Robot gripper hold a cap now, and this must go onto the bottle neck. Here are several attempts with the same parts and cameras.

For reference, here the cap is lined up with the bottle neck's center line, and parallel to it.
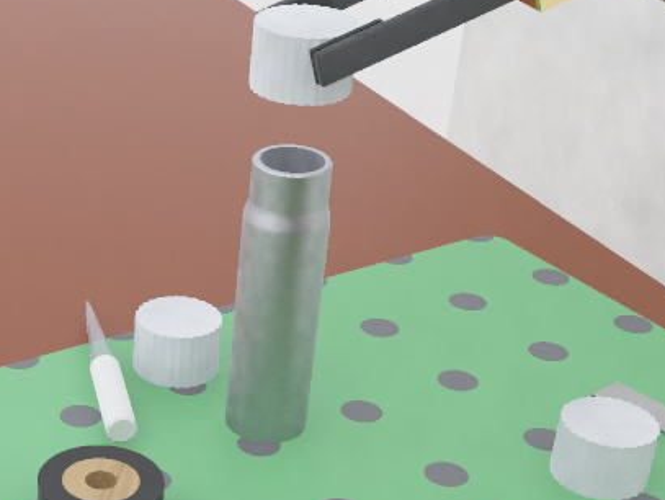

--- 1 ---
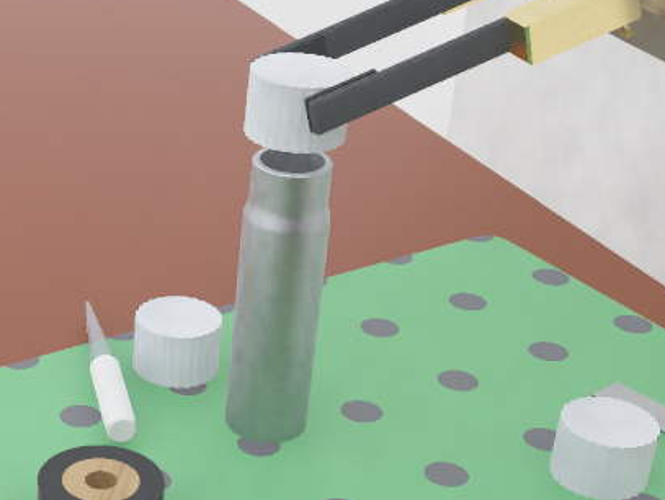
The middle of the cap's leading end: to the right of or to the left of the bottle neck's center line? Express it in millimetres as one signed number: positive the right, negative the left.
-0.3
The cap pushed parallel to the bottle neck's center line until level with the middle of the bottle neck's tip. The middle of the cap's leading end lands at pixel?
(291, 162)

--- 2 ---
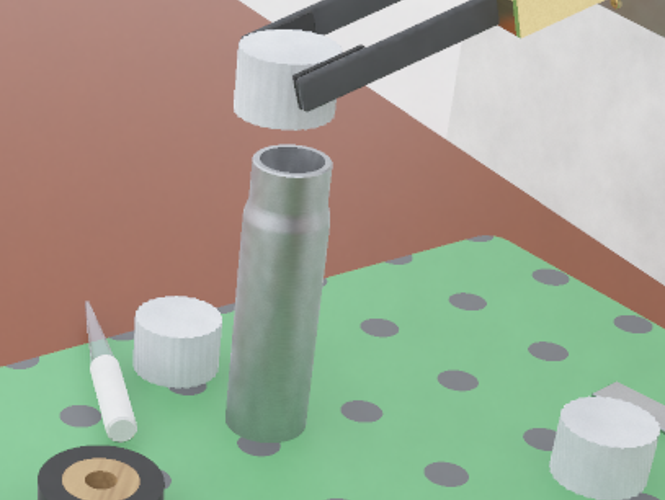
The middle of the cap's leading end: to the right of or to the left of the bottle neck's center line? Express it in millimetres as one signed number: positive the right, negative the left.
-4.7
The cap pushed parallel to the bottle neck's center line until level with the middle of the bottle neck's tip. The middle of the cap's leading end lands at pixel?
(279, 156)

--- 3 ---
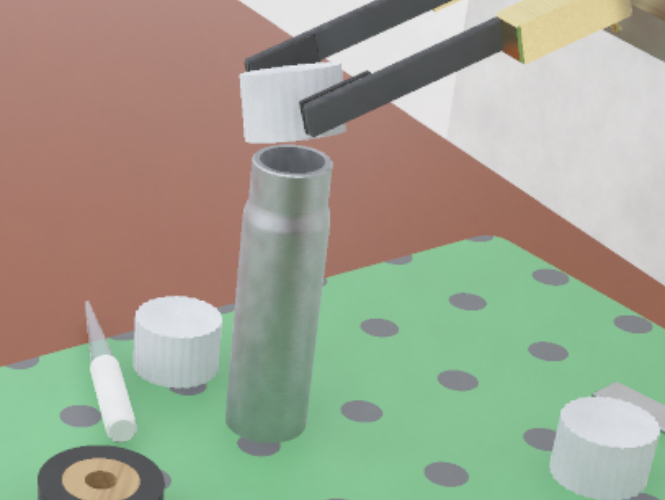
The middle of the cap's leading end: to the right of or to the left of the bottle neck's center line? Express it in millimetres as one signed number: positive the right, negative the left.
0.1
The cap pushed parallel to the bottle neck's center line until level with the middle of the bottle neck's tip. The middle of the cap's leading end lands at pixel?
(292, 157)

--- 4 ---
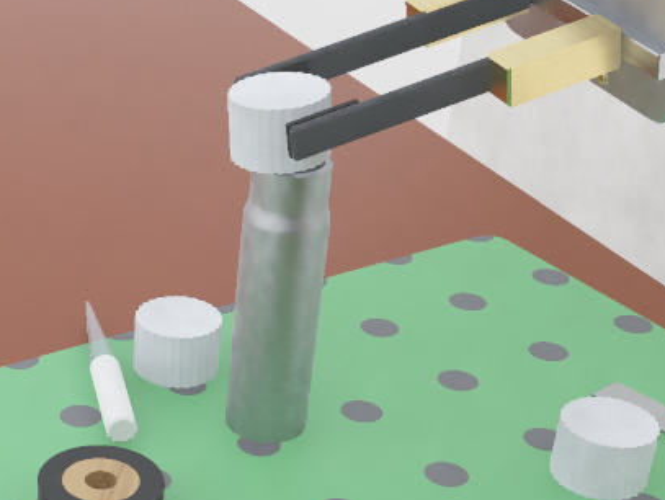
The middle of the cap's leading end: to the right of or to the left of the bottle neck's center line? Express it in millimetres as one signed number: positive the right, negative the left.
-4.3
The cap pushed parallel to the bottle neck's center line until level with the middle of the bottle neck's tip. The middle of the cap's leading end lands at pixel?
(279, 163)

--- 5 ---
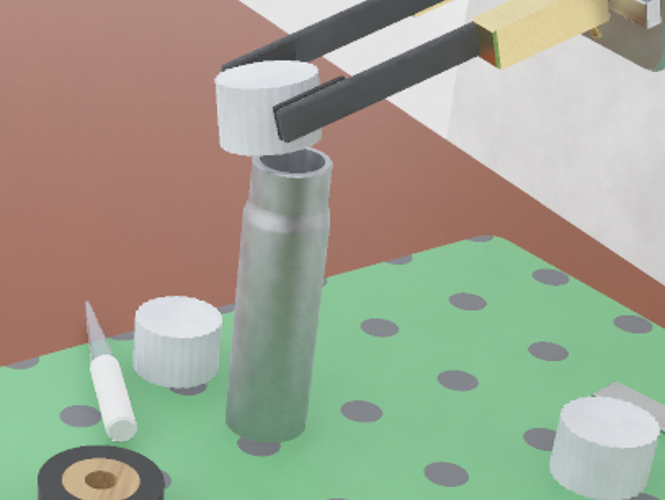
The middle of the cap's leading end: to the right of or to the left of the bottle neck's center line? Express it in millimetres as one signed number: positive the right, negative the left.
-8.4
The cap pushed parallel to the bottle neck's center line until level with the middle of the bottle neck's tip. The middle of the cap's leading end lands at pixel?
(268, 163)

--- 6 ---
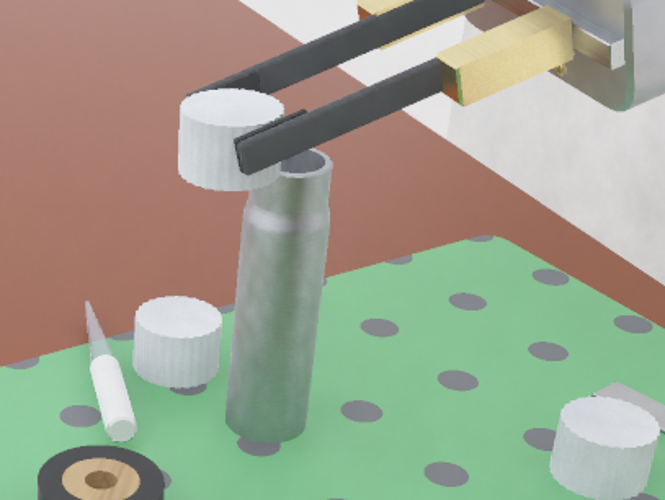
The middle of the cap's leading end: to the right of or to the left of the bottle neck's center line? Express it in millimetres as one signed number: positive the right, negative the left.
-22.0
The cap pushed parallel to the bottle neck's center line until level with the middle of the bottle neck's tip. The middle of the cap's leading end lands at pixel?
(228, 172)
